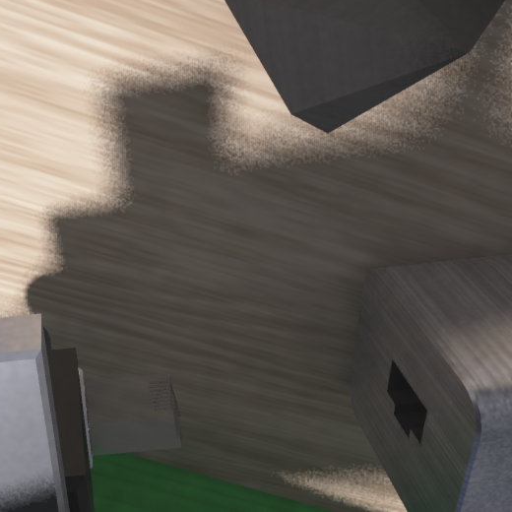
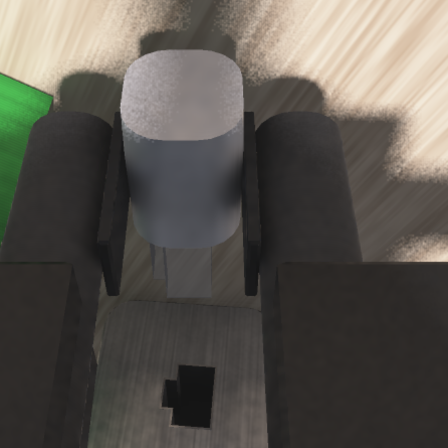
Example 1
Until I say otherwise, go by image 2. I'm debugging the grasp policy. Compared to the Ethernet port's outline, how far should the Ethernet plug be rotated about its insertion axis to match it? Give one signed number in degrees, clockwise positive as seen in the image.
5°

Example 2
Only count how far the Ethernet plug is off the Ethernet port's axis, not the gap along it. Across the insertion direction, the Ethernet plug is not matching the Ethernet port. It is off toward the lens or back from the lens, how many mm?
Back from the lens, 3.0 mm.

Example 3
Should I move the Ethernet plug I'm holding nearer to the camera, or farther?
I should move it nearer.

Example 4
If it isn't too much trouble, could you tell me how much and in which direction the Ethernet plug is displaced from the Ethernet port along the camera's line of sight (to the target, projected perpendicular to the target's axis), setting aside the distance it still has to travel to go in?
3.0 mm away from the camera
